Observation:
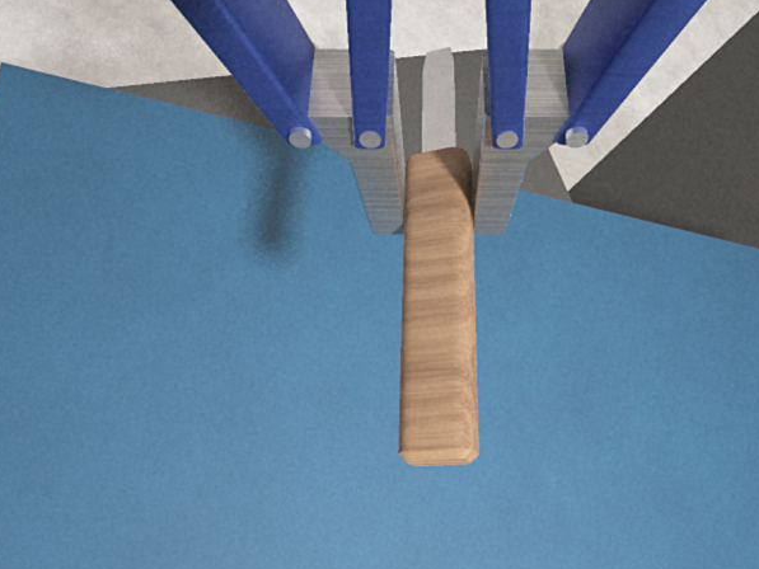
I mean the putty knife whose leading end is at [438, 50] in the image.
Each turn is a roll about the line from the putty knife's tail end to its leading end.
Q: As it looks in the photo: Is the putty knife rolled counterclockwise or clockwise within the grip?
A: counterclockwise
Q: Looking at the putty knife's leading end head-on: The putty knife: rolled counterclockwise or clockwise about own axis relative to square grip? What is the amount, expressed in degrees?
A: clockwise, 15 degrees
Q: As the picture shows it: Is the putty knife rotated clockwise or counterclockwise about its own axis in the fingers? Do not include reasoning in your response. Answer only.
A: counterclockwise
